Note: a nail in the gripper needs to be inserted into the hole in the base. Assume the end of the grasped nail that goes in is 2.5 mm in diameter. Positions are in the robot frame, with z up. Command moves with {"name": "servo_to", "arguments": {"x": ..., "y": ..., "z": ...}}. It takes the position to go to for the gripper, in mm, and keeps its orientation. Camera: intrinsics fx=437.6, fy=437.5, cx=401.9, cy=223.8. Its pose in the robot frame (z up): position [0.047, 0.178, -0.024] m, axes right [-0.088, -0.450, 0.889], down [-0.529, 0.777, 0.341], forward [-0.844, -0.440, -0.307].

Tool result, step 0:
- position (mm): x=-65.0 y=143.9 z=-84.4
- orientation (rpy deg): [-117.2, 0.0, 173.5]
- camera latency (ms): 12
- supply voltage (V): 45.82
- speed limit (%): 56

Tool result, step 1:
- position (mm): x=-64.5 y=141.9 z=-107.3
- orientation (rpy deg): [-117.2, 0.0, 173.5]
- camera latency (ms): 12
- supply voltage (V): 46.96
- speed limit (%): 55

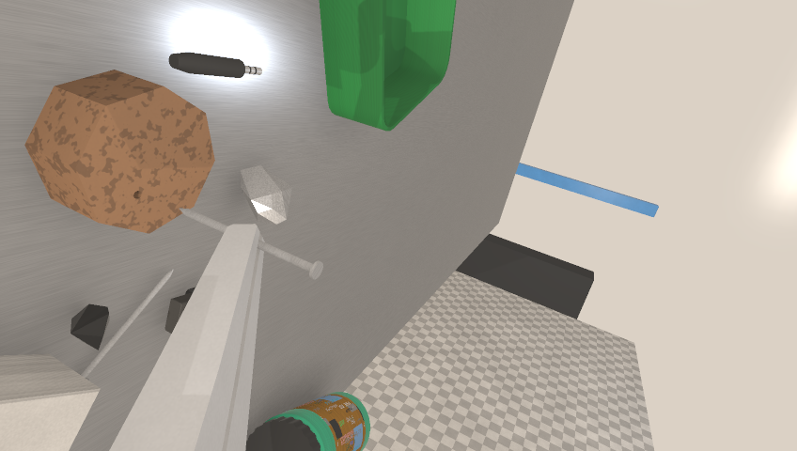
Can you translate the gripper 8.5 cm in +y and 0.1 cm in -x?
{"name": "servo_to", "arguments": {"x": -65.5, "y": 226.9, "z": -107.3}}

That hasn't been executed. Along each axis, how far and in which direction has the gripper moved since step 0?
x=0.5 y=-2.0 z=-22.9

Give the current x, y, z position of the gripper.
x=-64.5 y=141.9 z=-107.3

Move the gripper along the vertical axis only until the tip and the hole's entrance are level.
{"name": "servo_to", "arguments": {"x": -64.5, "y": 141.9, "z": -125.0}}
